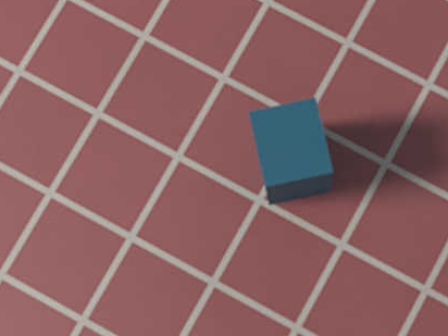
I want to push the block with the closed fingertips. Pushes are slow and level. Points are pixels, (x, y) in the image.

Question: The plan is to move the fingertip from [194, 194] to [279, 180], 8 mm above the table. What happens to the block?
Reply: It slides, and turns counterclockwise by about 25° (seen from above).
